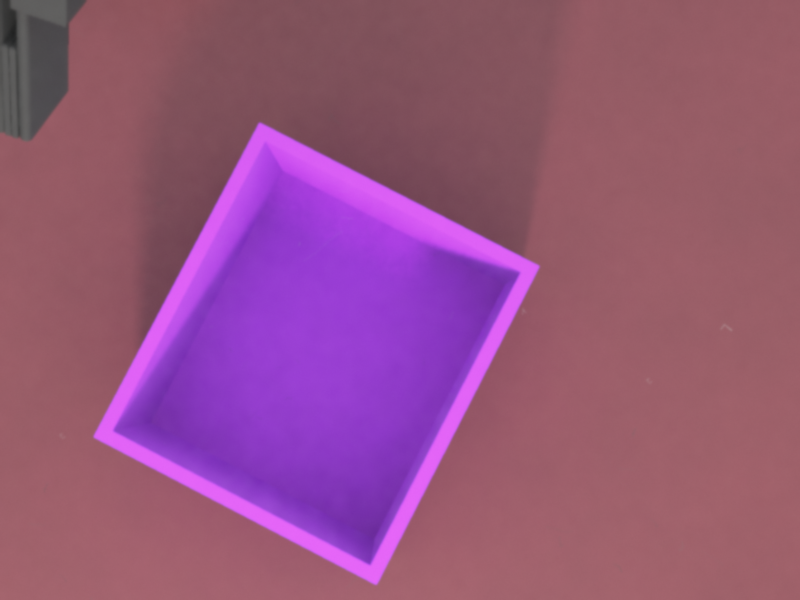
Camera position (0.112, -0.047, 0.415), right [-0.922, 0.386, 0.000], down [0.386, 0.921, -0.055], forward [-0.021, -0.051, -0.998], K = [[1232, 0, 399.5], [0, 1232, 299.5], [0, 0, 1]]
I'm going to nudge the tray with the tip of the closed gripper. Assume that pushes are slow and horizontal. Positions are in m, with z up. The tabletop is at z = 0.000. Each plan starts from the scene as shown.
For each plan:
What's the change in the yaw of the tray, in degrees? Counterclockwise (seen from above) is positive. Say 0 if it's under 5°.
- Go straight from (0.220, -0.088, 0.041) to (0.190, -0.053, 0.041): 10
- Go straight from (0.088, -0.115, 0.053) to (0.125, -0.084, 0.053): 12
